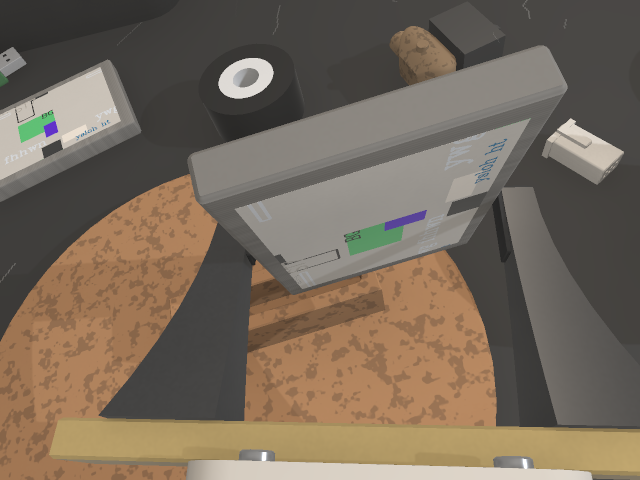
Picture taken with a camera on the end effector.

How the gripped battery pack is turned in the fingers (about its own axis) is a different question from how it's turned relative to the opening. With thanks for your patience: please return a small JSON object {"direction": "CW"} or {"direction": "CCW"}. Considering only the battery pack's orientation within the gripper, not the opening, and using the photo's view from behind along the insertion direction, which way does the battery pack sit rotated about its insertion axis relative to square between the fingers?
{"direction": "CCW"}
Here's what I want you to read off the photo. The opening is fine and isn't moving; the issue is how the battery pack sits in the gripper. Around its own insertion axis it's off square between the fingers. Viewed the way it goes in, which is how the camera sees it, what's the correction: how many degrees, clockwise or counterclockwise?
16 degrees clockwise
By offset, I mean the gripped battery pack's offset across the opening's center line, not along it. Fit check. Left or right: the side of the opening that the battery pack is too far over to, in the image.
Right
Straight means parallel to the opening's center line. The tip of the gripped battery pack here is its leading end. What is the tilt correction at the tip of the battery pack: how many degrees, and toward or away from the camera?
14° toward the camera
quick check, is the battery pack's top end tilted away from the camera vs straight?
no
